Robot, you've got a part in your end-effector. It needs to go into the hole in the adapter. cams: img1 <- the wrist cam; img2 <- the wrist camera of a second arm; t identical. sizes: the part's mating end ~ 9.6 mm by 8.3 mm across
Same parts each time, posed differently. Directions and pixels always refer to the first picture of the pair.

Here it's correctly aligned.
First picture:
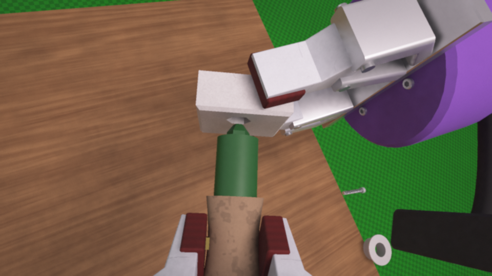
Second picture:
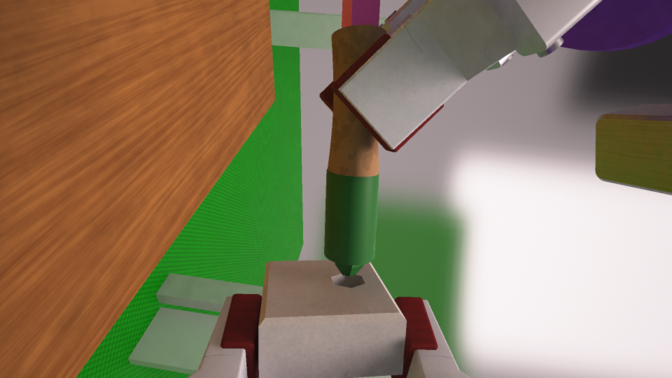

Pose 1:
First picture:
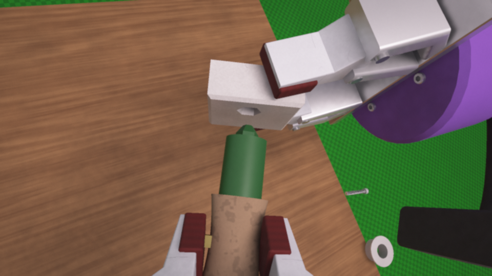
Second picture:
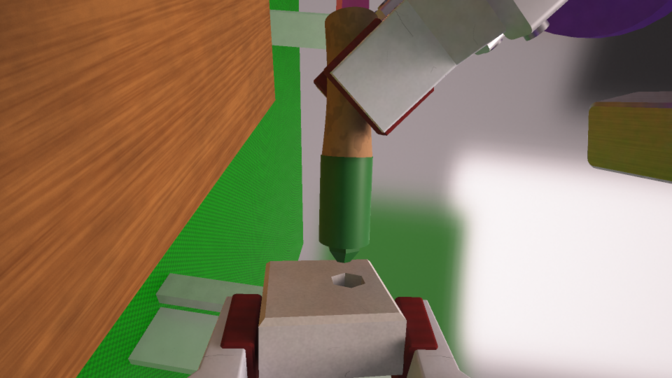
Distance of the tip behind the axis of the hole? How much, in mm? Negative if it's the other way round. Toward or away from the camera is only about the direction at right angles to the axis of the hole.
1.7
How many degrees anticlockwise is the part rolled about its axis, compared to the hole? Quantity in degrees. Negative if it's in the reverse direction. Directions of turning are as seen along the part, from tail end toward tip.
-2
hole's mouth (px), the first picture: (249, 111)

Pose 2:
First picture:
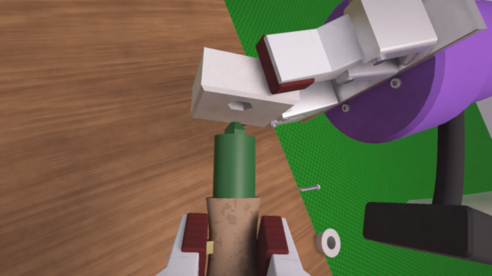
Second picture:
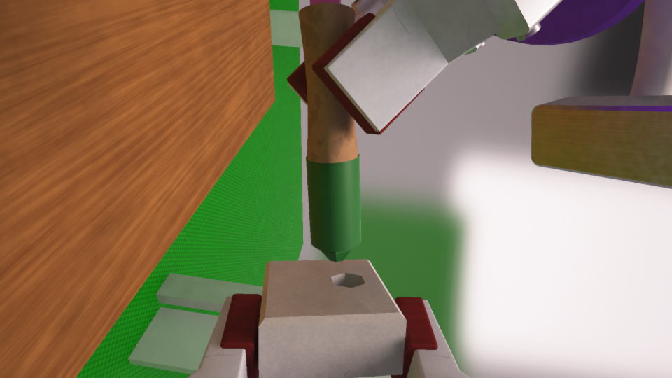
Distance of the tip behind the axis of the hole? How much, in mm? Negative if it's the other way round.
3.0
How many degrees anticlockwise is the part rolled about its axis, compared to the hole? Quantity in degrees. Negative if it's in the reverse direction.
-10
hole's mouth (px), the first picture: (240, 106)

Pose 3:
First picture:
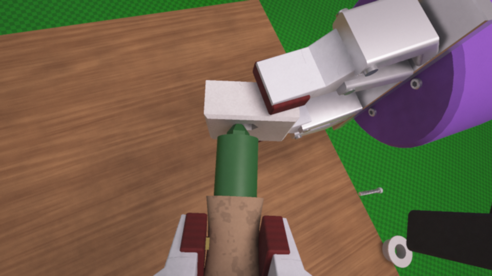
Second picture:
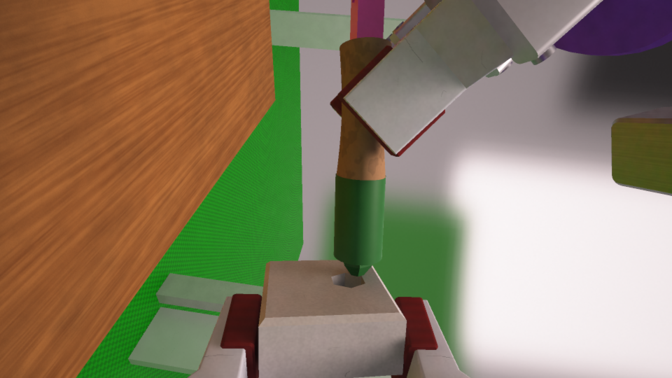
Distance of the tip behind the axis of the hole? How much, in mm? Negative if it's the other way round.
-3.4
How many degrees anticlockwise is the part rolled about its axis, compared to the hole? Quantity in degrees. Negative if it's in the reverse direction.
-3
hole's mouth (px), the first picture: (246, 126)
